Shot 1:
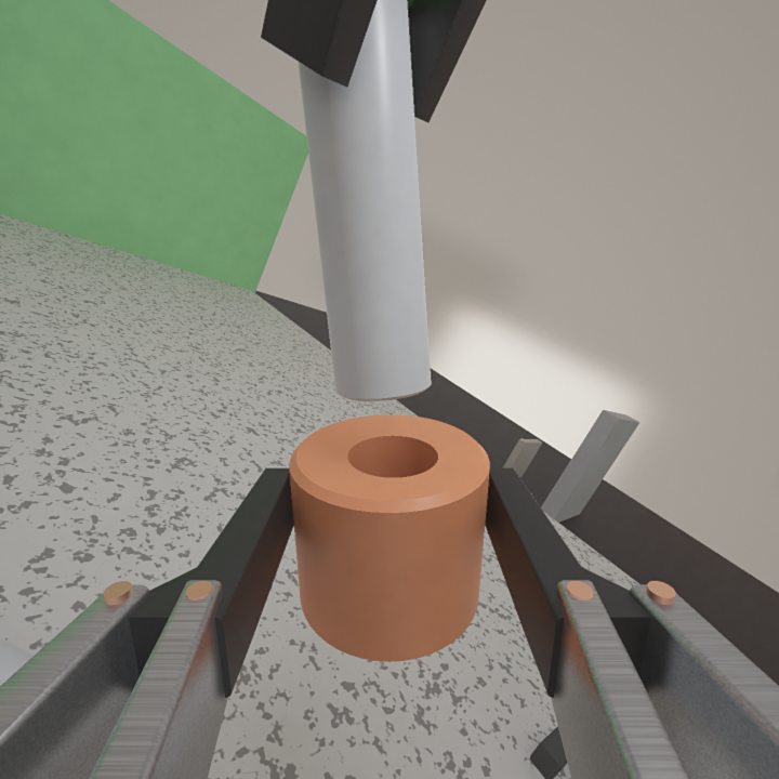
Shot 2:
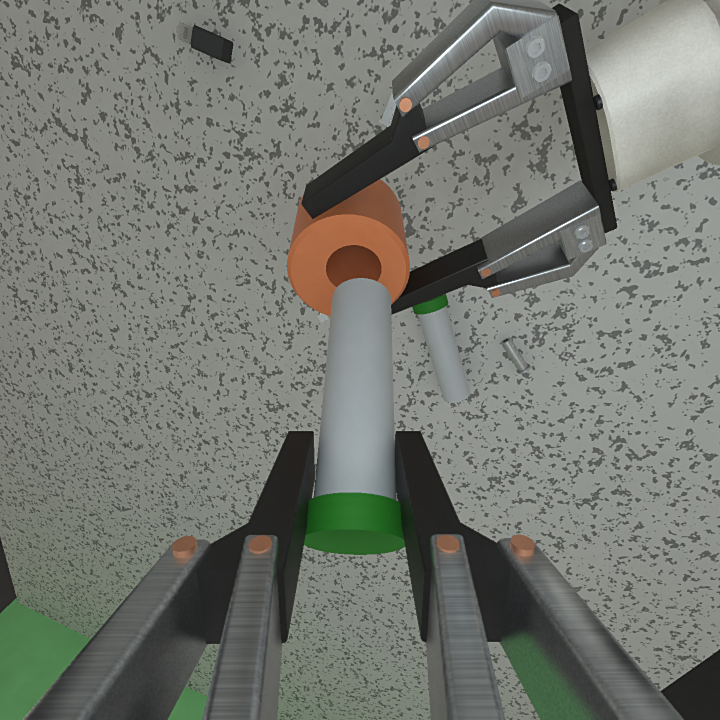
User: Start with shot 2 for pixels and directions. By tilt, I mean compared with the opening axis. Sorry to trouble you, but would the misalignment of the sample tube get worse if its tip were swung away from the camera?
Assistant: No

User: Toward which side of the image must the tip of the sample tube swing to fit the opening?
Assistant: Left

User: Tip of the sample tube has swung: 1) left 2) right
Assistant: 2

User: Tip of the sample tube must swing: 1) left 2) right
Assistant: 1

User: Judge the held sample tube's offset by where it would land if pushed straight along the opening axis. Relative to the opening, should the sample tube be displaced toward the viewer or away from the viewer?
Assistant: Toward the viewer

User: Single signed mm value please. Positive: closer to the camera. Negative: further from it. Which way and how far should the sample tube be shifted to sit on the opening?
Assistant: 0.8

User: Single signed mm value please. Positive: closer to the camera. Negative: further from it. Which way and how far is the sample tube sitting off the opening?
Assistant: -0.8

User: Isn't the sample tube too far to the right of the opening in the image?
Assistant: Yes

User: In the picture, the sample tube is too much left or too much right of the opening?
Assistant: Too much right

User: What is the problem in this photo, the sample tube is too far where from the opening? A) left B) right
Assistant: B
